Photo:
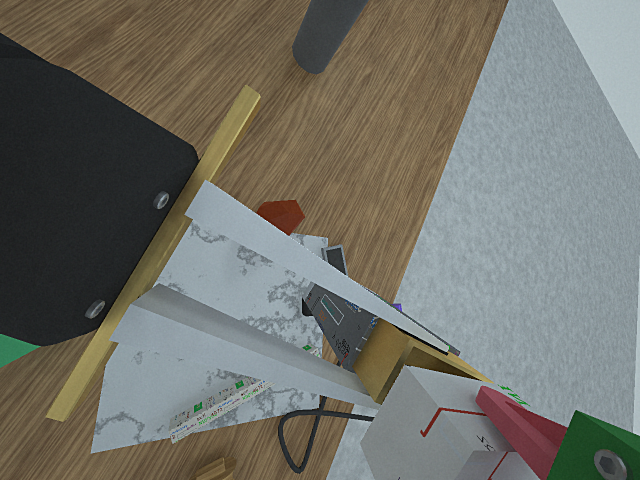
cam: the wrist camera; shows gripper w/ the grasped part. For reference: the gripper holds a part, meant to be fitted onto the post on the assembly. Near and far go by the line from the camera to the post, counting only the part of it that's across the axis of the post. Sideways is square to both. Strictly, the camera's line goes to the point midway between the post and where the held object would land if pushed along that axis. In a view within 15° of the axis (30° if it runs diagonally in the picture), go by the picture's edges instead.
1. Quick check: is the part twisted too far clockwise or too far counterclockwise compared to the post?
counterclockwise

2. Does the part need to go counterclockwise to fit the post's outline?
No

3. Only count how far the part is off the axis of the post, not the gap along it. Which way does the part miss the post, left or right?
left

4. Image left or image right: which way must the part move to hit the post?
Image right

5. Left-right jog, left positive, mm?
-5.3 mm

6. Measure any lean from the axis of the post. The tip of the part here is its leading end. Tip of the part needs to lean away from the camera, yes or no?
Yes

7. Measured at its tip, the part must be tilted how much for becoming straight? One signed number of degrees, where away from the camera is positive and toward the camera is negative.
+8°
